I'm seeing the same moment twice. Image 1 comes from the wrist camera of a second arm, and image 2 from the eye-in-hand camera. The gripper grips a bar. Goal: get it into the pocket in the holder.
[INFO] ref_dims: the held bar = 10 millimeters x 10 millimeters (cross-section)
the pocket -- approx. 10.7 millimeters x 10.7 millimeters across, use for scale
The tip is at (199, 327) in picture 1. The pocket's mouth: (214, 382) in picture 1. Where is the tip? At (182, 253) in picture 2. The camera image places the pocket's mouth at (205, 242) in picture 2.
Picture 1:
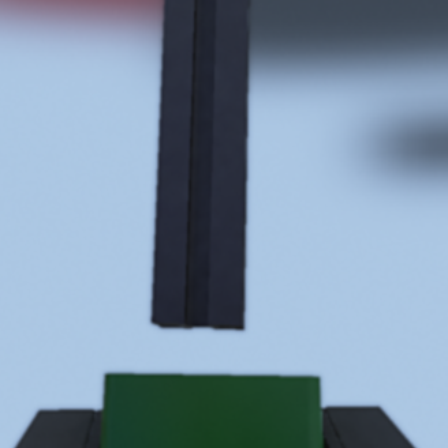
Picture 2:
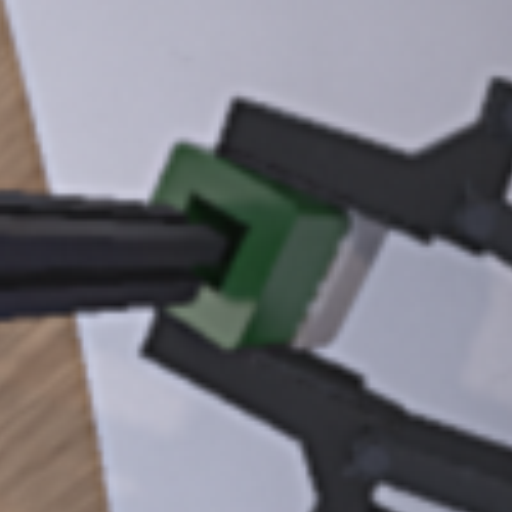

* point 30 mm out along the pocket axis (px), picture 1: (217, 131)

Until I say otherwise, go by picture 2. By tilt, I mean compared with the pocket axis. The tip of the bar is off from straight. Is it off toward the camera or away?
away

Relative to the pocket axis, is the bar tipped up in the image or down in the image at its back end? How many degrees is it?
down, 1.0°
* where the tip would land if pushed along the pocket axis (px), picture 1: (198, 382)
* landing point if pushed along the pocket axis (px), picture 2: (202, 254)
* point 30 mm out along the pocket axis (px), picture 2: (90, 234)
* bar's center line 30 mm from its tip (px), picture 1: (206, 77)

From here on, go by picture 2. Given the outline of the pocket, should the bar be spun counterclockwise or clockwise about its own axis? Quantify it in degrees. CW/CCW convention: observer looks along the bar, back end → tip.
counterclockwise, 1.7°
